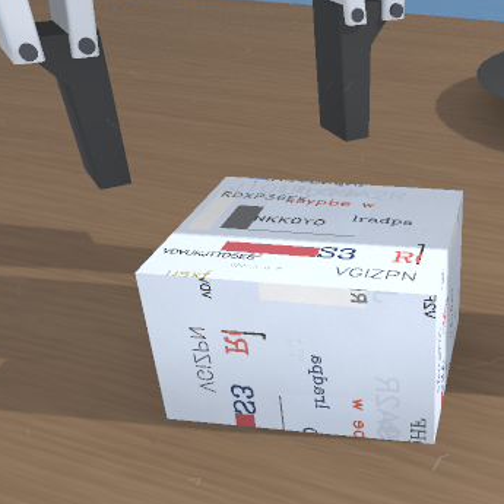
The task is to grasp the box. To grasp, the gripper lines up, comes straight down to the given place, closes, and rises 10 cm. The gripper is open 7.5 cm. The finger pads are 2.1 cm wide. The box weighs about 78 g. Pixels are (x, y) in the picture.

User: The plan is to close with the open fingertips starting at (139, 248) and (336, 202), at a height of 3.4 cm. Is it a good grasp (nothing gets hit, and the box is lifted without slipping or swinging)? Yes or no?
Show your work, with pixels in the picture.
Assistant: Way in: clear.
The fingers overlap it by 1.7 cm from their tips.
They meet a corner or a slope.
That's too steep for friction to hold.
Answer: No
